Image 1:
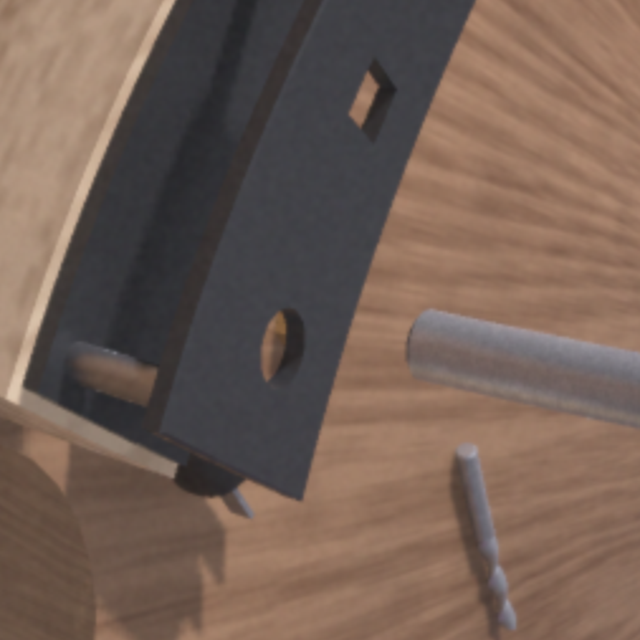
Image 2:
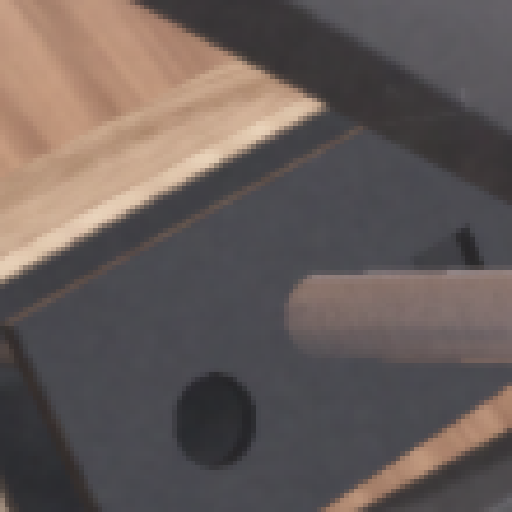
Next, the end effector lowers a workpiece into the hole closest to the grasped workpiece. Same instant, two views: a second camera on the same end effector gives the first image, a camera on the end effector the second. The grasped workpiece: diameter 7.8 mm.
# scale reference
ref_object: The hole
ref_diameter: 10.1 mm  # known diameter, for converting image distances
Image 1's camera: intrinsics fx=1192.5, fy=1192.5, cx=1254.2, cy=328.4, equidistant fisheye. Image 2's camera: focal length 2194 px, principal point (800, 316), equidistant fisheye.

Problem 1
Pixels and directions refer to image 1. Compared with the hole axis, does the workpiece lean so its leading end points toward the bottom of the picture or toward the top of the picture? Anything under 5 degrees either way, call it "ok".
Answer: ok

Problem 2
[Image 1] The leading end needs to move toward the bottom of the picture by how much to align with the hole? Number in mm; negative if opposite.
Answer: 4

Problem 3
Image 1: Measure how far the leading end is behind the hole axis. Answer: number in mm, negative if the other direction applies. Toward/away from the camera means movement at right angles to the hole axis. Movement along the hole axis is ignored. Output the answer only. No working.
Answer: -11

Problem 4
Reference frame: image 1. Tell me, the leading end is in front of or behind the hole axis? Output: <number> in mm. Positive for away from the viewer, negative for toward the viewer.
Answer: -11
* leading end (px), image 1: (419, 343)
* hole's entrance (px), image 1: (283, 348)
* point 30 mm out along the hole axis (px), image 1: (480, 395)
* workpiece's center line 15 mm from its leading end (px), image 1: (535, 369)
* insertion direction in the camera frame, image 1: [-0.96, -0.18, -0.20]
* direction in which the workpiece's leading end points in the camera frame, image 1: [-0.96, -0.18, -0.20]
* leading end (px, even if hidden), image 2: (316, 316)
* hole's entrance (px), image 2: (215, 421)
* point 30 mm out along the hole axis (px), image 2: (371, 433)
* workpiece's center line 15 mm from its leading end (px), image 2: (405, 316)
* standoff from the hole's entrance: 26 mm
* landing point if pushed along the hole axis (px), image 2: (185, 316)
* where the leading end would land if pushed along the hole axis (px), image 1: (244, 302)
